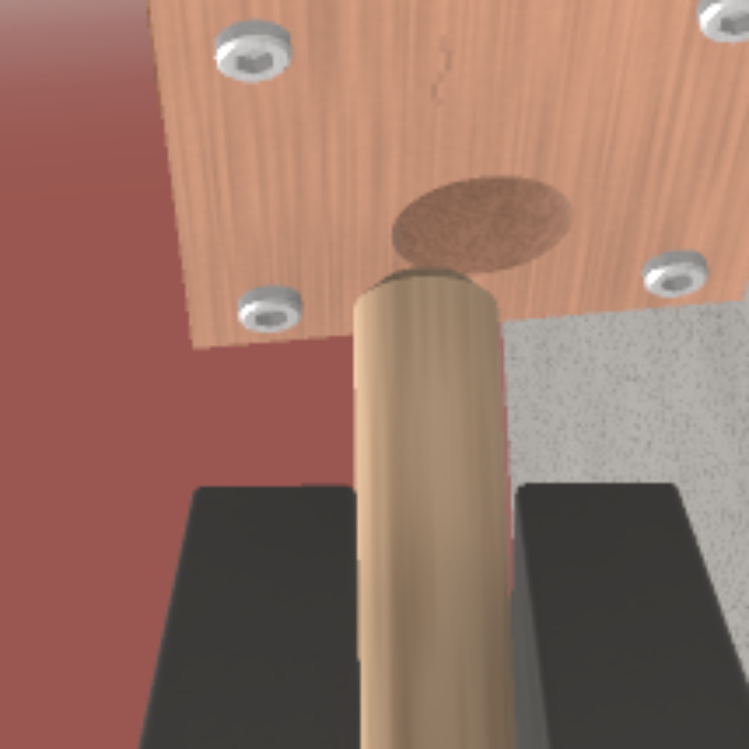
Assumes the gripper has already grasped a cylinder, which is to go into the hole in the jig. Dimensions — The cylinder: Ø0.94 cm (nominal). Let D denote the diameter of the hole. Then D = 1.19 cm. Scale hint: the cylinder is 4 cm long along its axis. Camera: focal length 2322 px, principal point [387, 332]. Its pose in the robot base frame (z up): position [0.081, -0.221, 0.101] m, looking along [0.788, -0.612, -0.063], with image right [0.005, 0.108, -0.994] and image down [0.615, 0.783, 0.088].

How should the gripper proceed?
Tilt the cylinder's back end 5.4 degrees right, pivoting on its leading end. Shift the cylinder 4.2 mm right and 2.8 mm towards the camera. Then push it straight in.

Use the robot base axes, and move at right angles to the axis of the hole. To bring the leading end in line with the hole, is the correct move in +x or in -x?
-x

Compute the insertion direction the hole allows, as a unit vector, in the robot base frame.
[-0.15, -0.99, 0.00]

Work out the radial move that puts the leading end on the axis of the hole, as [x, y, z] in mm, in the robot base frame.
[-3.2, 0.5, -3.9]

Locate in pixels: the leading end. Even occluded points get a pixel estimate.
[425, 290]

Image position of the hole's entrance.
[482, 227]

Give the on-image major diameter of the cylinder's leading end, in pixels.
97 px

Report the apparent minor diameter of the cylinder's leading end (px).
45 px

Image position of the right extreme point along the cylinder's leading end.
[473, 287]

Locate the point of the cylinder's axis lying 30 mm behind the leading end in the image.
[437, 735]

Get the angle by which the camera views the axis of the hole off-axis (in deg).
58.6 degrees

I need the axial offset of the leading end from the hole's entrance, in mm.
2.5 mm

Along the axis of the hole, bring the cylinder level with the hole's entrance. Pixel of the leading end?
[420, 258]
